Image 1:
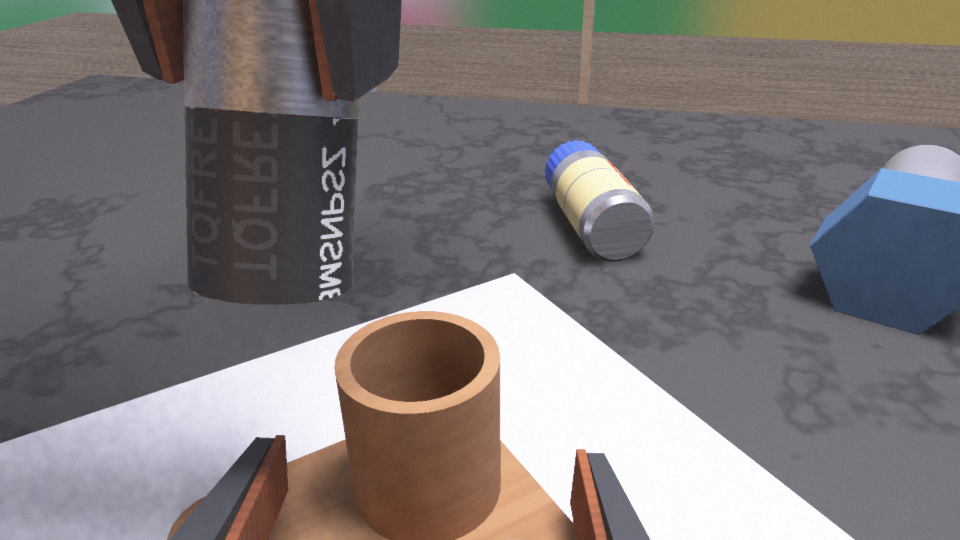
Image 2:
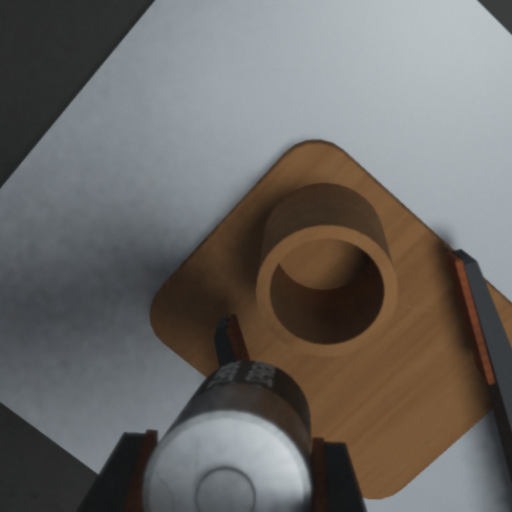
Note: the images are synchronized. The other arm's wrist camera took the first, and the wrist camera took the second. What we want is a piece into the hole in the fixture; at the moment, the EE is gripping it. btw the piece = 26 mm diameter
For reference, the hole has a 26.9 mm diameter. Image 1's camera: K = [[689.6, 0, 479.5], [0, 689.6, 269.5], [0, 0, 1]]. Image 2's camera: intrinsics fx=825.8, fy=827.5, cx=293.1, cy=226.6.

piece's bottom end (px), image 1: [272, 285]
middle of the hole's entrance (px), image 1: [417, 356]
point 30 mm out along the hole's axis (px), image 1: [407, 223]
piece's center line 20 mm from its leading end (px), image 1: [273, 163]
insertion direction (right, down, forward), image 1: [0.02, 0.86, 0.51]
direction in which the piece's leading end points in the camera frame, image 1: [-0.07, 0.97, 0.21]
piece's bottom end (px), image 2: [249, 421]
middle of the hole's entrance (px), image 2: [326, 292]
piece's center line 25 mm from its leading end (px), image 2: [239, 452]
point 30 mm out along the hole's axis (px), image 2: [330, 351]
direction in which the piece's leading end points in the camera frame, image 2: [0.02, 0.01, 1.00]
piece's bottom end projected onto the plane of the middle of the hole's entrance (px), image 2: [256, 364]
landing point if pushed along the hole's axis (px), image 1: [296, 402]
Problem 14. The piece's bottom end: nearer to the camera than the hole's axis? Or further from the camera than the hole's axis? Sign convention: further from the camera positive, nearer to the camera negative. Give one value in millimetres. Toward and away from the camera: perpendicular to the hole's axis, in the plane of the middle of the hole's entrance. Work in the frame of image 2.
19.4
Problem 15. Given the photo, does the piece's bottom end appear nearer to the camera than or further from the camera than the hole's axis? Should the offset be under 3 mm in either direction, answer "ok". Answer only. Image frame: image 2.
further
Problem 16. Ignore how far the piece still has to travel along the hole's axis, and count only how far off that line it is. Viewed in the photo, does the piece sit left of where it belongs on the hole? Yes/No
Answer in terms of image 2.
Yes
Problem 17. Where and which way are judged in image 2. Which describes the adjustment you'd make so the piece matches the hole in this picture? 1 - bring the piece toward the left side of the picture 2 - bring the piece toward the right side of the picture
2
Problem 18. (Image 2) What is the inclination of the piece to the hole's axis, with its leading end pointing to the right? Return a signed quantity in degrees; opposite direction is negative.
0.9
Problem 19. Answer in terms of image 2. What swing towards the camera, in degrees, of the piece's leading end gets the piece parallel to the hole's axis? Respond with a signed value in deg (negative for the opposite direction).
19.0
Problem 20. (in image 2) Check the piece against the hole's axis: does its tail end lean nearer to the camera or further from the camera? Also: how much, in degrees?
19.0° nearer
